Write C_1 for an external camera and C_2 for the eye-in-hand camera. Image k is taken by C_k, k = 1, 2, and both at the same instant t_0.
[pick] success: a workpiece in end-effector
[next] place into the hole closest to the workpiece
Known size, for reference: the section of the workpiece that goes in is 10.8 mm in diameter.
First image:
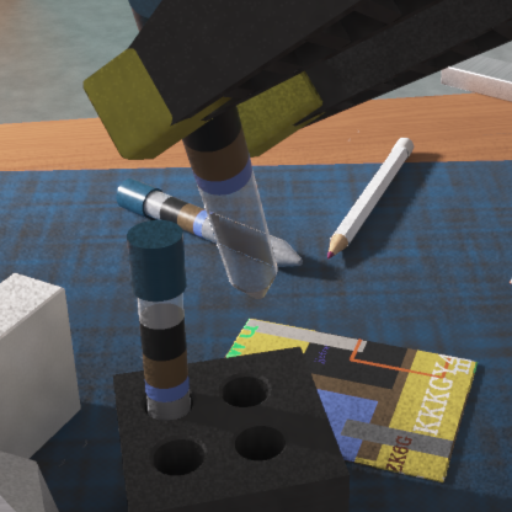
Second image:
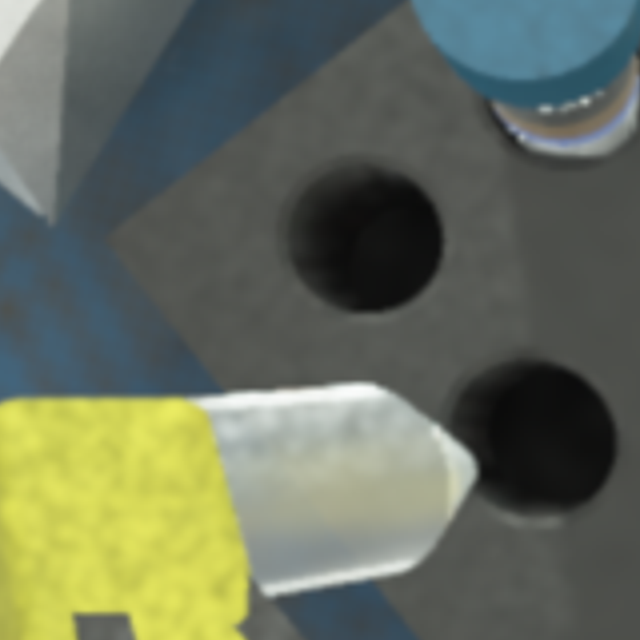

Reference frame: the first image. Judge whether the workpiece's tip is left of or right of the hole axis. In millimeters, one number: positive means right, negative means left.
0.8
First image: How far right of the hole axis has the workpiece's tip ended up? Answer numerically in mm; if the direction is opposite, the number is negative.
0.8
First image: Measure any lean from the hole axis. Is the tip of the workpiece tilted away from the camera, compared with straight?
Yes
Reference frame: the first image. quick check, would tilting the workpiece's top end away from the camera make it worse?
no
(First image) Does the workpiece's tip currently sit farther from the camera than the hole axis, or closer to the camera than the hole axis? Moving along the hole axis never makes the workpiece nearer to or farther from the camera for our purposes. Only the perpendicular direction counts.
closer
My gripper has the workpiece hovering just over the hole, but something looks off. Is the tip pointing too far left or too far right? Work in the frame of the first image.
Too far right.
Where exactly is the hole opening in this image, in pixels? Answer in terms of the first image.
x=260, y=440
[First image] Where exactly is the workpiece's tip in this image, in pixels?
x=259, y=293
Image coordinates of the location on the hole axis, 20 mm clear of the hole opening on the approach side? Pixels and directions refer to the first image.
x=258, y=375
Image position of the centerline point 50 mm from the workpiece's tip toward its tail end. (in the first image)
x=218, y=153
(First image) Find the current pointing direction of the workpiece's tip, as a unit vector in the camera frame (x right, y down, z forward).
[0.08, 0.59, 0.80]
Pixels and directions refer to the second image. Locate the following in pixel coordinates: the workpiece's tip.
x=454, y=468
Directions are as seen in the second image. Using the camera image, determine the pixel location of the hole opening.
x=531, y=437
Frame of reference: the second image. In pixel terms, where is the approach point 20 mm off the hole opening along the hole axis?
x=513, y=438
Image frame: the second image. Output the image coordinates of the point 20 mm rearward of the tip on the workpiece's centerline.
x=261, y=493
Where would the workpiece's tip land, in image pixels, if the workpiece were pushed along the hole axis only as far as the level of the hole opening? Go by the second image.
x=508, y=459
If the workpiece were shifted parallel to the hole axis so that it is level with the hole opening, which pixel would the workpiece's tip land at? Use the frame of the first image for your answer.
x=263, y=447
